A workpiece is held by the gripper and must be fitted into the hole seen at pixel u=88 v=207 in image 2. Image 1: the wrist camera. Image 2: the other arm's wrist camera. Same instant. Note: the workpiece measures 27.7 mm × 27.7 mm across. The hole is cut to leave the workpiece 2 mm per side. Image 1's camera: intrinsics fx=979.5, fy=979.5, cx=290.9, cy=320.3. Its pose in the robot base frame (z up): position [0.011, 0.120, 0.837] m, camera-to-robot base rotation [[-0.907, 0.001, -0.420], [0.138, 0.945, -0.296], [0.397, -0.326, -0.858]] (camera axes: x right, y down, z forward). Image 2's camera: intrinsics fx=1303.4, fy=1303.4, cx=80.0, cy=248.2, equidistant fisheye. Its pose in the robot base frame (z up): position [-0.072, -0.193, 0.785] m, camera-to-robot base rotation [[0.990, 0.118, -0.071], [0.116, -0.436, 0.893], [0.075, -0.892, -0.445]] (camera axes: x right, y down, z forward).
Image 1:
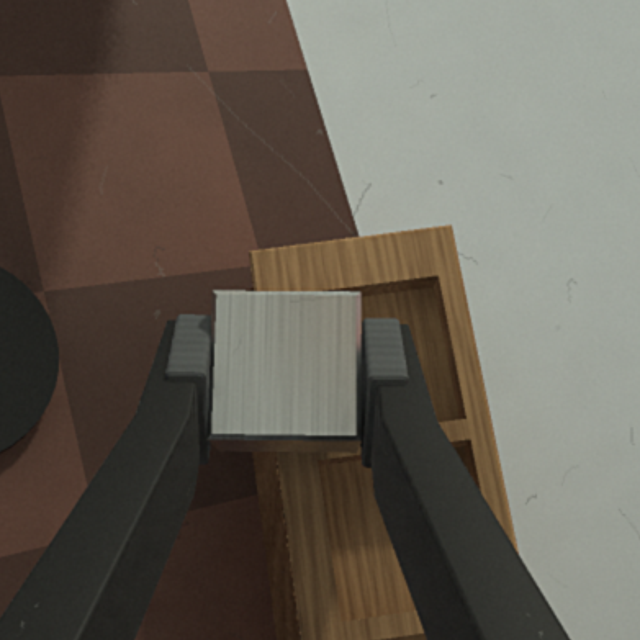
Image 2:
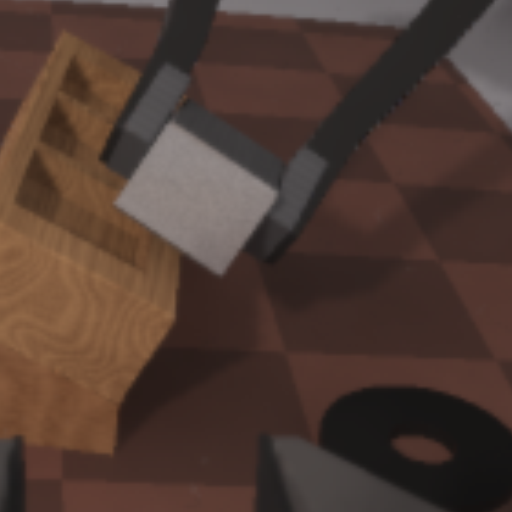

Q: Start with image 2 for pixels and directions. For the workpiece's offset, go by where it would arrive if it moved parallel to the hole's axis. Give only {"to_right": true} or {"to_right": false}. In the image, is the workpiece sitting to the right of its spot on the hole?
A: {"to_right": true}

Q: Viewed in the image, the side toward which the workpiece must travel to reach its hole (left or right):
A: Left

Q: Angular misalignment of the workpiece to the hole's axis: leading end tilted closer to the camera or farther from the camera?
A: closer

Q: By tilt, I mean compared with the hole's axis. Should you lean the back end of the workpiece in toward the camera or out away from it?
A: toward

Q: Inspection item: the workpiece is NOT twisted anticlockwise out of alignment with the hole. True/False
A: True

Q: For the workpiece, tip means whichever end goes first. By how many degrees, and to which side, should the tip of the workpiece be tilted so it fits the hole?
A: 2° to the right

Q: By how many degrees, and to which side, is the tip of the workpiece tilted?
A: 2° to the left

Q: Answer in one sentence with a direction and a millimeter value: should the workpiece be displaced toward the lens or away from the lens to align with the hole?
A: It should be displaced 7.6 mm toward the lens.

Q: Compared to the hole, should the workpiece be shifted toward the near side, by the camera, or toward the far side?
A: Toward the near side, 7.6 mm.
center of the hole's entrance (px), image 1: (378, 355)
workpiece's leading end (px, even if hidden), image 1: (289, 384)
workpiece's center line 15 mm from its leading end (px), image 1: (286, 371)
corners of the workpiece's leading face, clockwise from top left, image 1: (228, 322), (353, 323), (352, 448), (224, 447)
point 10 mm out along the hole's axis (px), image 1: (382, 342)
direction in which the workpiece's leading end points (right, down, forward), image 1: [0.04, 0.23, 0.97]
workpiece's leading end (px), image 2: (175, 225)
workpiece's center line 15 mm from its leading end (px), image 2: (211, 172)
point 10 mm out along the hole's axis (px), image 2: (109, 171)
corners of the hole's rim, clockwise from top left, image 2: (35, 146), (155, 211), (145, 273), (12, 202)
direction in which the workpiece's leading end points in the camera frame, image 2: [-0.51, 0.78, 0.37]
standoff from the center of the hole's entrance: 4.3 mm
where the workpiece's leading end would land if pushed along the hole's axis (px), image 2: (165, 239)
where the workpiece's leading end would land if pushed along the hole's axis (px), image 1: (289, 389)

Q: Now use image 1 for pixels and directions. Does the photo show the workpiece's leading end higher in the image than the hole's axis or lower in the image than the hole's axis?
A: lower

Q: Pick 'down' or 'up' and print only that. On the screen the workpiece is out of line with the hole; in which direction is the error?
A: down
